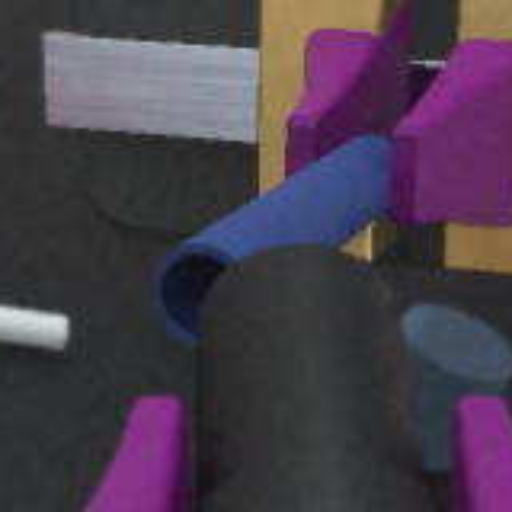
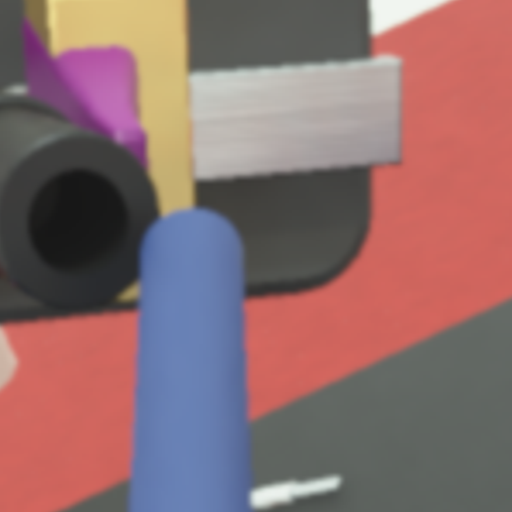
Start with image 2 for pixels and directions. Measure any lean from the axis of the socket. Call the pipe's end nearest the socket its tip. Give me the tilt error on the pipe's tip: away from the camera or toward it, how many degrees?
Away from the camera, 8°
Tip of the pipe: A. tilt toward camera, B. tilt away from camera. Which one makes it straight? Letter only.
A
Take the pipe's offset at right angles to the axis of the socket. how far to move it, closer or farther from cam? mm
closer, 8 mm
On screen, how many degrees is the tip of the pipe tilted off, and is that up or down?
25°, up
